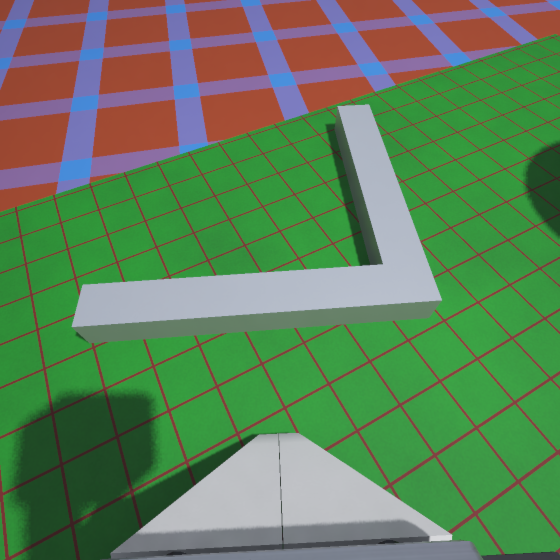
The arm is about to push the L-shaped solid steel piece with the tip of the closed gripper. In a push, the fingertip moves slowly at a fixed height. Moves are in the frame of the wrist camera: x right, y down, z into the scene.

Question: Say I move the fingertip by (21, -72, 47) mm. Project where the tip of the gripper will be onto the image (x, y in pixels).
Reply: (329, 222)

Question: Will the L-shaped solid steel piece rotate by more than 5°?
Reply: No
